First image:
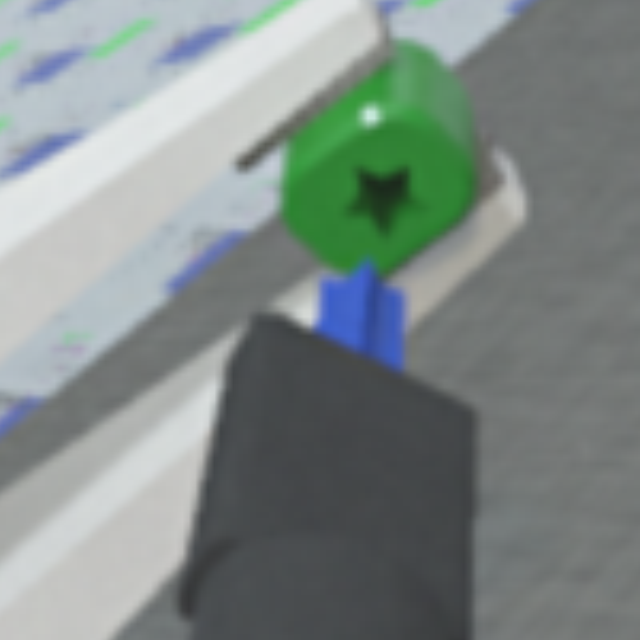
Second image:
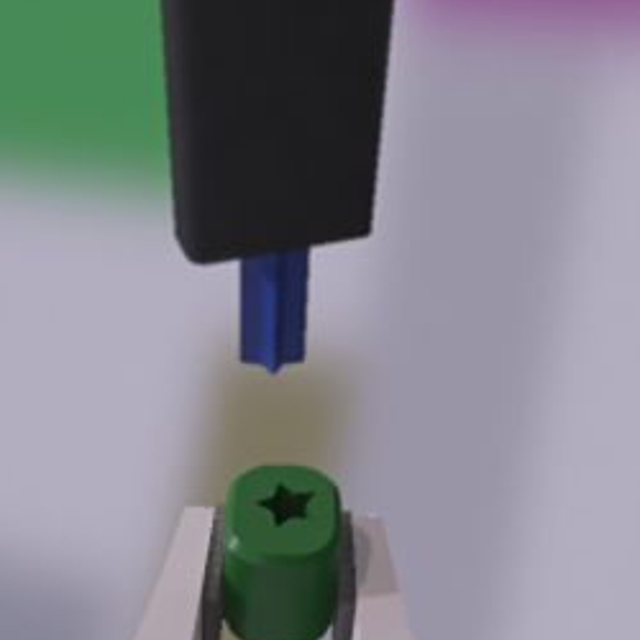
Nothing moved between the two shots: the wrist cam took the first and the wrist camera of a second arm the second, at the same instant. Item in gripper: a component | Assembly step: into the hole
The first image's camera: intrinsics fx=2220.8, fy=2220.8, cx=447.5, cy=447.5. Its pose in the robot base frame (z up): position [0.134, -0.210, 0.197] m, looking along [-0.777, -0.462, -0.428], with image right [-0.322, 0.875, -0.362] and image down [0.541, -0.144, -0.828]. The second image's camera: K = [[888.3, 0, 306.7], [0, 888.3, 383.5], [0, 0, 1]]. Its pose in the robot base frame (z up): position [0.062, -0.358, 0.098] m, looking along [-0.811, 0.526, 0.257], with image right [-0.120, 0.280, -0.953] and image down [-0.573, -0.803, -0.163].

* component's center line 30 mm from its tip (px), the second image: [277, 106]
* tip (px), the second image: [272, 356]
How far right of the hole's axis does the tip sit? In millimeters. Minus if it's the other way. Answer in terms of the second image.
-3
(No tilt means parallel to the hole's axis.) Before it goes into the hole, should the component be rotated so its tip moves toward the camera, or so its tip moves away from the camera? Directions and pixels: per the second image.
It should be rotated so its tip moves toward the camera.
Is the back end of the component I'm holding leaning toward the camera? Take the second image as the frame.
Yes.
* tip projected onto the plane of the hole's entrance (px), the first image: [366, 178]
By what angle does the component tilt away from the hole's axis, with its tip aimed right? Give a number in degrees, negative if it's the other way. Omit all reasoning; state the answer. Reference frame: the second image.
1
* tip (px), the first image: [362, 296]
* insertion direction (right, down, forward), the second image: [-0.05, 0.79, 0.61]
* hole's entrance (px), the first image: [384, 199]
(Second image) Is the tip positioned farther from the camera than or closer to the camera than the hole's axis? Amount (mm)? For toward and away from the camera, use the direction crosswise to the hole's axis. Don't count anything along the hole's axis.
0 mm
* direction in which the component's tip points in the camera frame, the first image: [0.02, -0.54, 0.84]
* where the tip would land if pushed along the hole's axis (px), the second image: [266, 503]
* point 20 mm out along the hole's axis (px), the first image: [382, 297]
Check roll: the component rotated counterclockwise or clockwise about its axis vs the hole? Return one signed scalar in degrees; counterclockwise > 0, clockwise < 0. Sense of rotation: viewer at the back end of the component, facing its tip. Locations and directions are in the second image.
23
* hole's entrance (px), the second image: [287, 504]
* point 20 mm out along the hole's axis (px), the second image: [294, 385]
